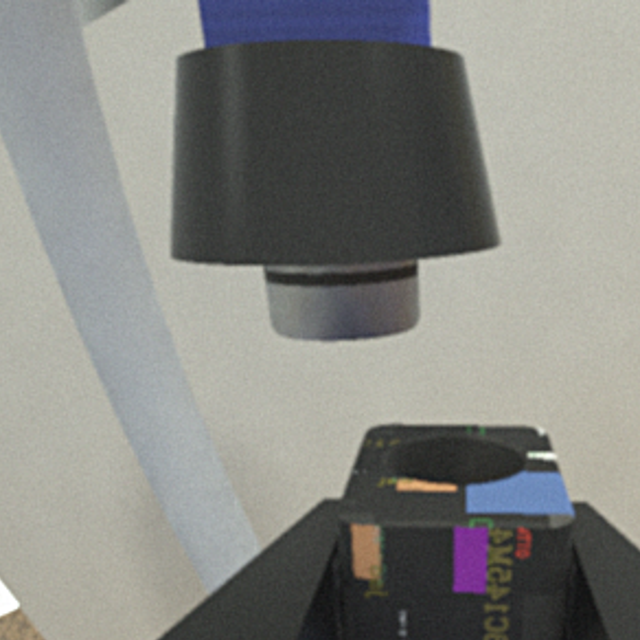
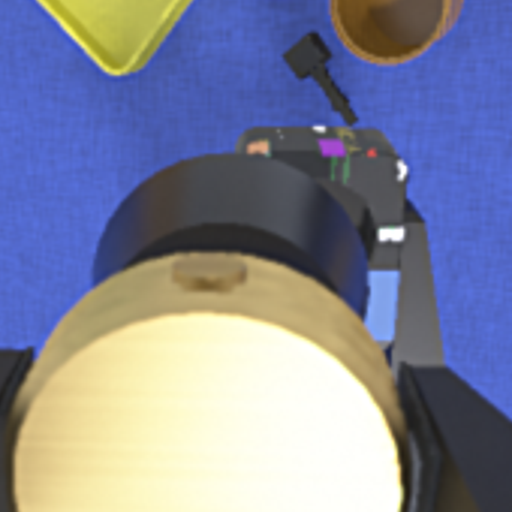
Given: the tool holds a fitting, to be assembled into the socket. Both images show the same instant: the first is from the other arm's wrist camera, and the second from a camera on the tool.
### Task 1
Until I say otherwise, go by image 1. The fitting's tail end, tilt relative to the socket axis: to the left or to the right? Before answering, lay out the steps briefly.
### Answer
Tip at [347, 326]
30 mm back along its center line: [329, 125]
If it were straight, that would be at [336, 125]
The difference has a component of 7.5 px to the left
At about 6.63 px/mm, that's 7.5 / 6.63 = 1.1 mm
Its tail end leans asin(1.1 / 30) = 2° that way, so its tip points to the right
So: Left
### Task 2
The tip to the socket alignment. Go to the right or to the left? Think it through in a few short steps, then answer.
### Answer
Tip at [347, 326], socket at [456, 456]
Gap along the axis ≈ 23.1 mm
Pushed straight in, it lands at [353, 454]
Its miss has a component of 102.1 px to the left
Scale that way ≈ 5.44 px/mm
Offset = 102.1 / 5.44 = 18.8 mm
So: Right
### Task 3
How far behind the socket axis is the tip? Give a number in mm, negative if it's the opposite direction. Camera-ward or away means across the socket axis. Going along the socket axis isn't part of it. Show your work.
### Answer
Image 1: tip at [347, 326], socket at [456, 456]
Image 2: tip at [232, 270], socket at [318, 239]
Let g be the gap along the axis, d the offset away from image 1's camera, and s the offset to the right in image 1
s ≈ -18.8 mm
In image 1 it looks 21.7 mm out along the axis: 0.94 g + 0.35 d + 0.03 s = 21.7
In image 2 it looks 1.6 mm out along the axis: 0.3 g - 0.93 d + 0.2 s = 1.6
Solving: g = 23.1 mm, d = 1.7 mm
So: 1.7
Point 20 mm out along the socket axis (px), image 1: [457, 347]
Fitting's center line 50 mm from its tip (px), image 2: [219, 373]
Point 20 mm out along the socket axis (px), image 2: [325, 268]
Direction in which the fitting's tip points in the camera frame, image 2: [0.06, -0.43, 0.90]
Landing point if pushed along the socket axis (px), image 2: [232, 236]
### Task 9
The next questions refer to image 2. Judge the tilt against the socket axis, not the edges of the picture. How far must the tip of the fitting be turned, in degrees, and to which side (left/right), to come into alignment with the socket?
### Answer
2 degrees, left
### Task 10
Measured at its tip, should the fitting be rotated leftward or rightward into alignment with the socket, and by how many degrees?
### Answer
Leftward, 2°
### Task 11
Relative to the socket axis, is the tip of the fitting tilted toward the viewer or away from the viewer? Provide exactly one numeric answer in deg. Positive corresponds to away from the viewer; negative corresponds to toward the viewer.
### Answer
0
